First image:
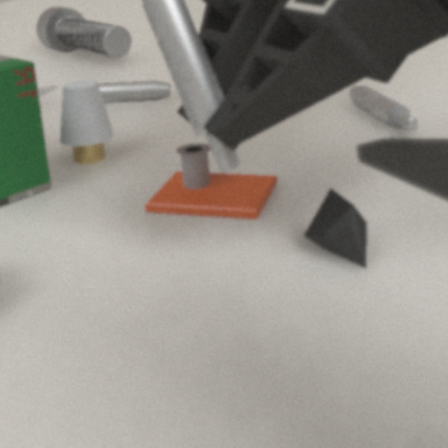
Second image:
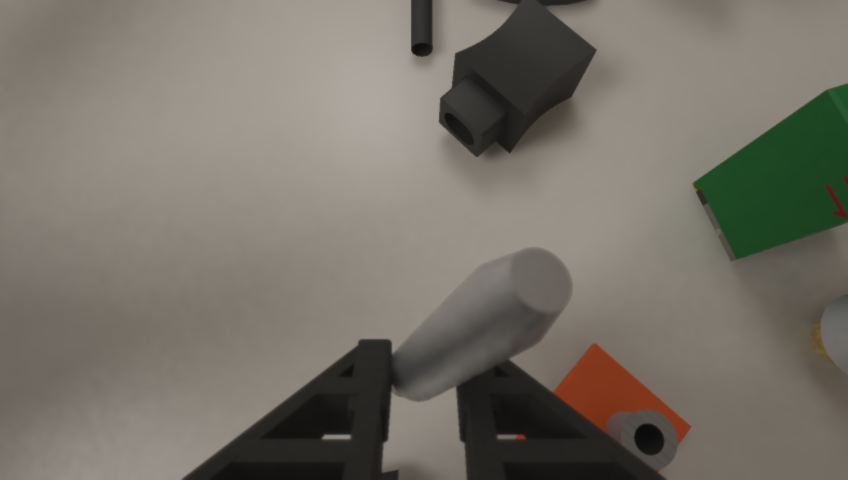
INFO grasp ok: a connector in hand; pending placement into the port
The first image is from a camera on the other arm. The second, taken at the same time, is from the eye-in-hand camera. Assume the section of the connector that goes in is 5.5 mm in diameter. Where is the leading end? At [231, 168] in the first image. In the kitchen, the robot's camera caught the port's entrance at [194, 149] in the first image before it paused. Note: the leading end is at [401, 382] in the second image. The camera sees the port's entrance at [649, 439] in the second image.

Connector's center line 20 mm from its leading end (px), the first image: [200, 94]
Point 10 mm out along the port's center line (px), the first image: [191, 119]
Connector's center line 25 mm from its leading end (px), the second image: [445, 349]
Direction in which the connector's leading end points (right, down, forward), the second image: [-0.29, 0.44, 0.85]
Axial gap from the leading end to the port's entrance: 11.9 mm
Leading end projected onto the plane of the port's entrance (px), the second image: [404, 381]
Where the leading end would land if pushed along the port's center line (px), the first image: [234, 212]
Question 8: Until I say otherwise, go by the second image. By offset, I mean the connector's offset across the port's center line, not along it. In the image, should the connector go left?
No
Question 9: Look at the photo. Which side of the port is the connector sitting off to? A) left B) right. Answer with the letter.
A
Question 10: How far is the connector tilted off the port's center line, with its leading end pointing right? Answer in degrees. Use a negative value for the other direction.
-17
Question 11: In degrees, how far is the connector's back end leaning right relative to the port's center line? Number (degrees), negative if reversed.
+17
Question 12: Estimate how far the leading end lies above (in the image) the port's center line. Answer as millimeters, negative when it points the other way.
+11.3
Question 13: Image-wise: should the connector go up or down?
Down
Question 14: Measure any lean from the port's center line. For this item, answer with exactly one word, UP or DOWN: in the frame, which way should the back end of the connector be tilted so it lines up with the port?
DOWN
